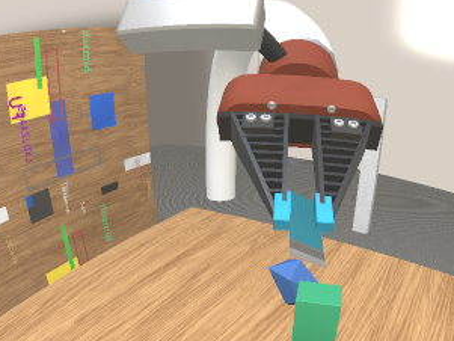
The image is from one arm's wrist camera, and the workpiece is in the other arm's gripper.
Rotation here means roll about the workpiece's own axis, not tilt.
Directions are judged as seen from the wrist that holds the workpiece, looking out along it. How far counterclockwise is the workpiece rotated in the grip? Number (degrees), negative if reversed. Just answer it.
+23.1
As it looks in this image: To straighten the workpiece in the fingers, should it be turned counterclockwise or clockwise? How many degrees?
Counterclockwise, 23.1°
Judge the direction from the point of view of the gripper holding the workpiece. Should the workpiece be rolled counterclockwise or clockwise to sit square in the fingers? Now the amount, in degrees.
Clockwise, 23.1°
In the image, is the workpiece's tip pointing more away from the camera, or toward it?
Toward
